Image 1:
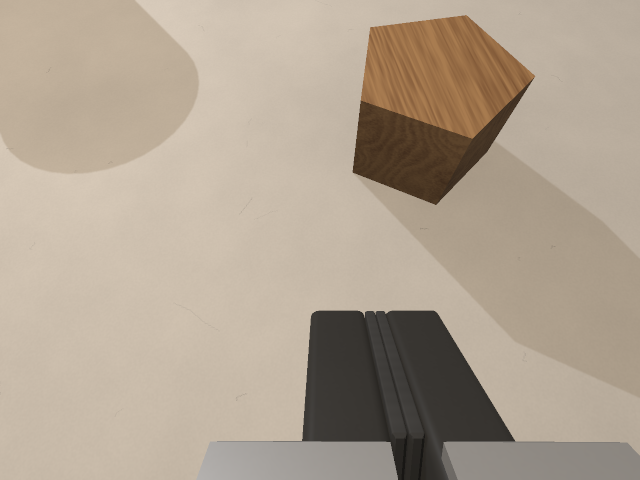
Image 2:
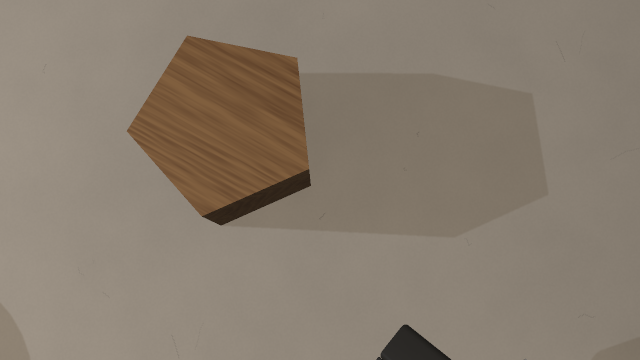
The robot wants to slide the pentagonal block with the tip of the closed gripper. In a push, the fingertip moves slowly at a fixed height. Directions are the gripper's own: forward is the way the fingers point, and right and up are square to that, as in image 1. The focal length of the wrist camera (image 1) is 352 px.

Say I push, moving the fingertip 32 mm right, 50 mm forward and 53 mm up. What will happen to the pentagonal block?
It slides, and turns counterclockwise by about 25° (seen from above).

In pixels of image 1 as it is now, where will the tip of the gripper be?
(460, 106)

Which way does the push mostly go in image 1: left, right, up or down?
up

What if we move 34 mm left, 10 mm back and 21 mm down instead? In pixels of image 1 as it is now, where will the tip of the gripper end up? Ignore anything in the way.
(221, 447)

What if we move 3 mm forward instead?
(371, 334)

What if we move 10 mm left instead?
(328, 342)
